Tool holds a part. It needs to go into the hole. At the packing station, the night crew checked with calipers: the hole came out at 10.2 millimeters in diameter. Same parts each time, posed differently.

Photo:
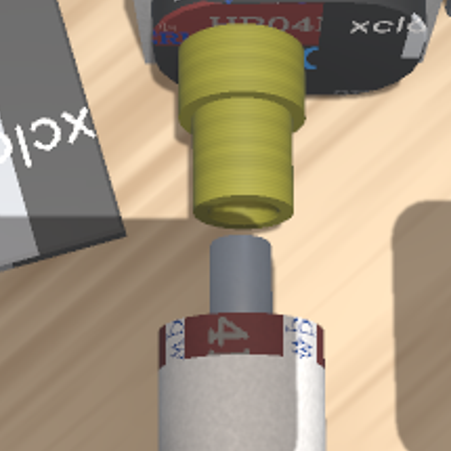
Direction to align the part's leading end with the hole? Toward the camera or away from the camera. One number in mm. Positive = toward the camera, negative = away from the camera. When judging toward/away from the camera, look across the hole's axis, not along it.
0

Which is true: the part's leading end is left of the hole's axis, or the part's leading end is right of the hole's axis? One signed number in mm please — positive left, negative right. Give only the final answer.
1

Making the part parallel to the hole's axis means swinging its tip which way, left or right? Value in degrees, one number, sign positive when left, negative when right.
0

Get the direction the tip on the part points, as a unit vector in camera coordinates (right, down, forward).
[-0.01, -0.99, 0.12]

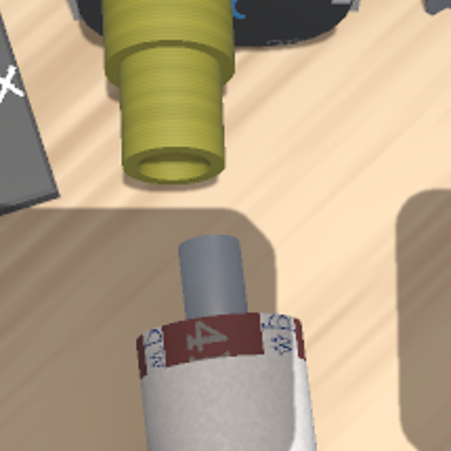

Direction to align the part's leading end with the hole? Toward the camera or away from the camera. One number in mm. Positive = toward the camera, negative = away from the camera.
3

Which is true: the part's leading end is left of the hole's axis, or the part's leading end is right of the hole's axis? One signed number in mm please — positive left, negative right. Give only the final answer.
-4

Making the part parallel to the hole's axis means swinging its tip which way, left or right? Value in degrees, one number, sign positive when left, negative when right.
-4

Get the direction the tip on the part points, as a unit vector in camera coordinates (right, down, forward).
[-0.12, -0.99, 0.09]
